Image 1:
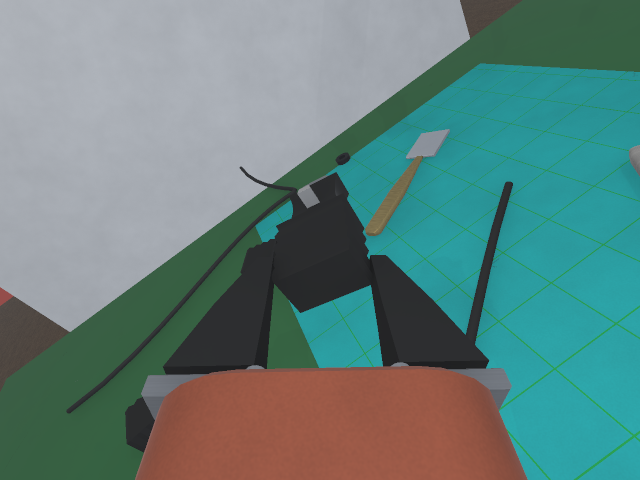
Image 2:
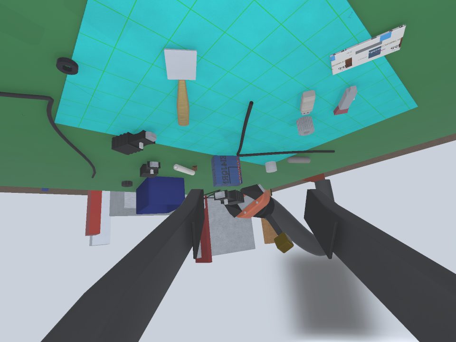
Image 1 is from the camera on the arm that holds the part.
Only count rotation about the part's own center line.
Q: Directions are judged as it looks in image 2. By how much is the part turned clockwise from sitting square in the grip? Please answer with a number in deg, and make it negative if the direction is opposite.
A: +29
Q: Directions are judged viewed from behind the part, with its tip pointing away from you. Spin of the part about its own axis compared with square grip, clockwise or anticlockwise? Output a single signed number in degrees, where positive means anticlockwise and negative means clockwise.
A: +29
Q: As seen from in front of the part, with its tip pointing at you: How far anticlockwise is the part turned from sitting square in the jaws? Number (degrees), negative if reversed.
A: -29
